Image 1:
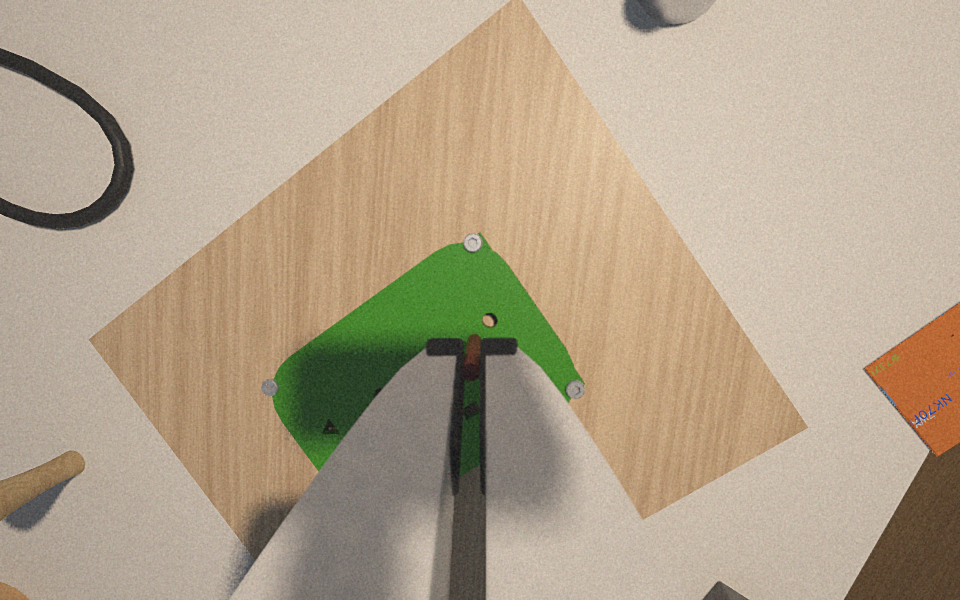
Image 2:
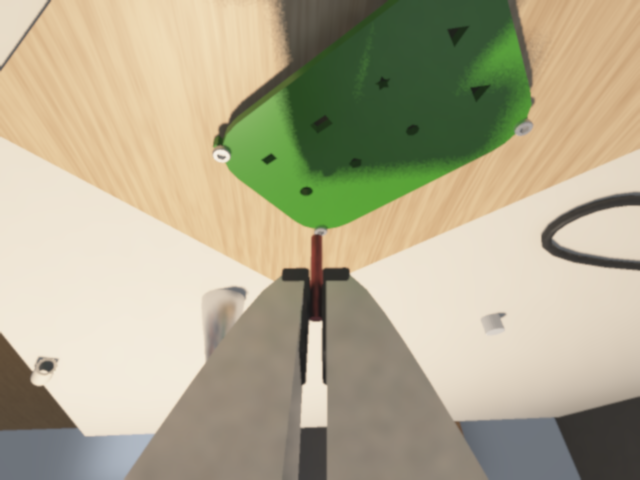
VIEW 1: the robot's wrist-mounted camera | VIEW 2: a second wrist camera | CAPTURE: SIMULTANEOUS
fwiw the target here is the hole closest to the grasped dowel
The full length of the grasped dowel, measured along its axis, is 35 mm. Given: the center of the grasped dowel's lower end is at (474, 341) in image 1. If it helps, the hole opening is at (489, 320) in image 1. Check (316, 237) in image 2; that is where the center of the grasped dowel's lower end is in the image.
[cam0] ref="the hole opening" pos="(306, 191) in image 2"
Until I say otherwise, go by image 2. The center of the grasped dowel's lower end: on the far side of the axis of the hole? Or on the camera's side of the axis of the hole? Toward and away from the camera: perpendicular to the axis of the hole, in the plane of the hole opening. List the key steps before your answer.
Tip at (316, 237), hole at (306, 191)
Gap along the axis ≈ 26.8 mm
Pushed straight in, it lands at (311, 188)
Its miss has a component of 2.5 px towards the camera
Scale that way ≈ 1.58 px/mm
Offset = 2.5 / 1.58 = 1.6 mm
Answer: camera's side
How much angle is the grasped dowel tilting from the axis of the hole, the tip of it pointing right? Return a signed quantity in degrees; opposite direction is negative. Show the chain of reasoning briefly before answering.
Tip at (316, 237)
30 mm back along its center line: (316, 306)
If it were straight, that would be at (324, 306)
The difference has a component of 7.9 px left
At about 2.87 px/mm, that's 7.9 / 2.87 = 2.8 mm
Its tail end leans asin(2.8 / 30) = 5° that way, so its tip points right
Answer: 5
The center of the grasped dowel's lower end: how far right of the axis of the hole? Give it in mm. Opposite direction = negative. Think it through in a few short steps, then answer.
Tip at (316, 237), hole at (306, 191)
Gap along the axis ≈ 26.8 mm
Pushed straight in, it lands at (311, 188)
Its miss has a component of 5.5 px right
Scale that way ≈ 2.26 px/mm
Offset = 5.5 / 2.26 = 2.4 mm
Answer: 2.4
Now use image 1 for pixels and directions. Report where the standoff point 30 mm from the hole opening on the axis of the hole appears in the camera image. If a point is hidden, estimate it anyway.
(481, 338)
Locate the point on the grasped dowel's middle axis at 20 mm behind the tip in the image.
(472, 357)
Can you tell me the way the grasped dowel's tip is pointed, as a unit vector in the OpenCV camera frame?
[0.01, -0.13, 0.99]
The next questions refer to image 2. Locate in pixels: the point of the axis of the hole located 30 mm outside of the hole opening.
(311, 246)
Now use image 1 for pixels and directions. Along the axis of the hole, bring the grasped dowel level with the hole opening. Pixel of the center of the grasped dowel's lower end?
(483, 325)
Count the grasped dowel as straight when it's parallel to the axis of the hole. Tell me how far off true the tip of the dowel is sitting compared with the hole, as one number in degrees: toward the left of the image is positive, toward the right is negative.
5°
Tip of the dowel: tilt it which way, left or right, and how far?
5° to the right
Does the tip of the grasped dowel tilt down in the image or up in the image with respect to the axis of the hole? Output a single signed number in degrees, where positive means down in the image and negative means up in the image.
0
